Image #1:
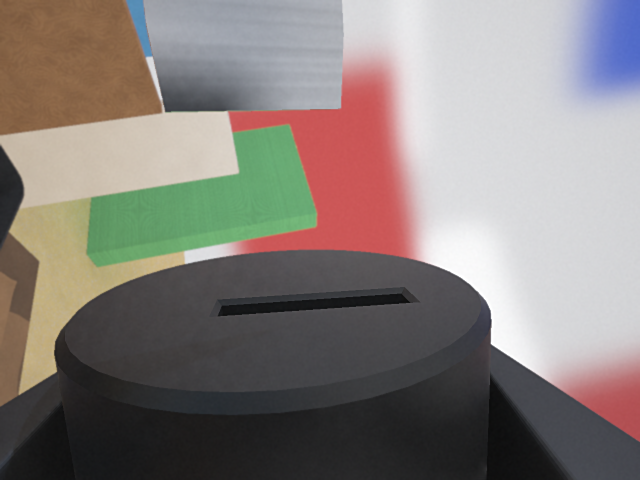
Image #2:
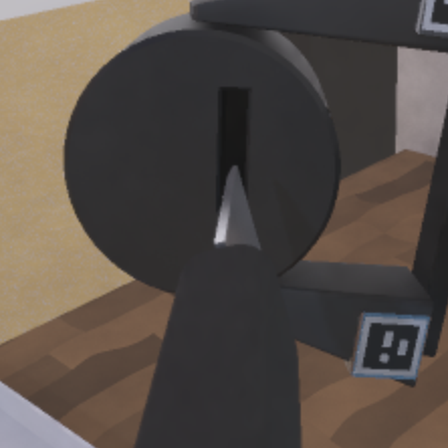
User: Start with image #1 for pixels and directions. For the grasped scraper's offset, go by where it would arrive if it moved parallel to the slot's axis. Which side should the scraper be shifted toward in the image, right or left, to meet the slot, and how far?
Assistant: Right, 5.3 mm
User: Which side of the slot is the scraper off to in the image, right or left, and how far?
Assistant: Left, 5.3 mm
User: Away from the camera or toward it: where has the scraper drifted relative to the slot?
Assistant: Toward it
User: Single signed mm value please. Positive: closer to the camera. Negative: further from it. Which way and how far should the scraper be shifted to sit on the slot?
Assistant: -4.1
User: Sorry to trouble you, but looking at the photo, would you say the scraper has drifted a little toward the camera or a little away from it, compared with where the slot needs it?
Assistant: toward
